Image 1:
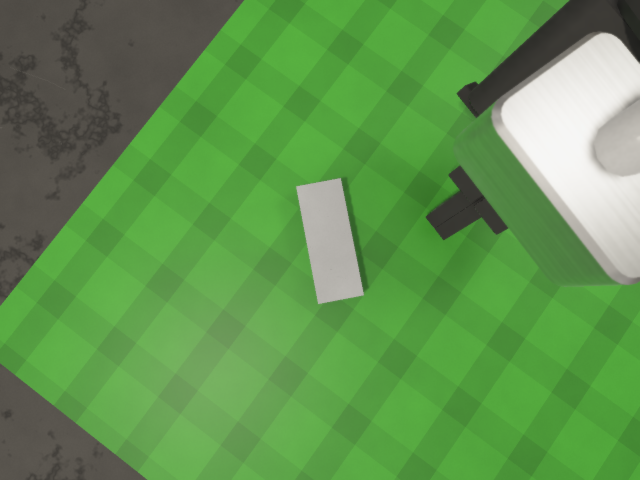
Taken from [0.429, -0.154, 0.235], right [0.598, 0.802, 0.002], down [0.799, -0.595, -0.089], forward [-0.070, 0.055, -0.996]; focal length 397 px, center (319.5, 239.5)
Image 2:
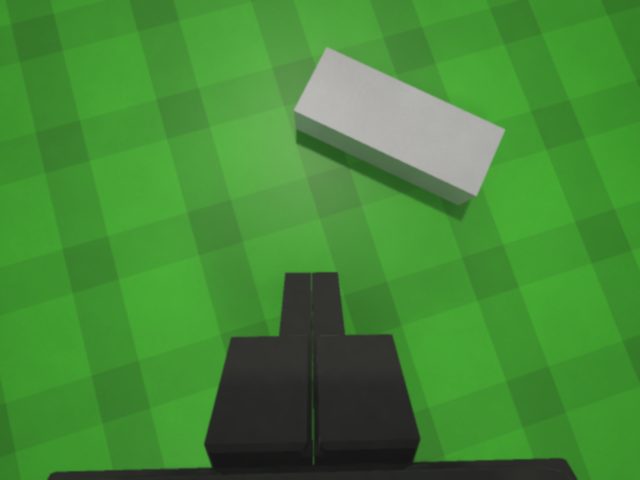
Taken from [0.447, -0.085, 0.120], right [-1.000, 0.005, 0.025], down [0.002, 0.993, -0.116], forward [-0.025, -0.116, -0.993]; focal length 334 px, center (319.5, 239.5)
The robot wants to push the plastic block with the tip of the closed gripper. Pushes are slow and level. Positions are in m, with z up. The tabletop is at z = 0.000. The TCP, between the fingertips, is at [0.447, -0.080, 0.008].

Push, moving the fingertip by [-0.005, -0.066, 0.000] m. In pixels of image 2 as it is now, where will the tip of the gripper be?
[326, 107]

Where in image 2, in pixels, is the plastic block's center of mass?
[395, 129]

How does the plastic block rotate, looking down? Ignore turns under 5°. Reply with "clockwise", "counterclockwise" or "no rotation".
clockwise
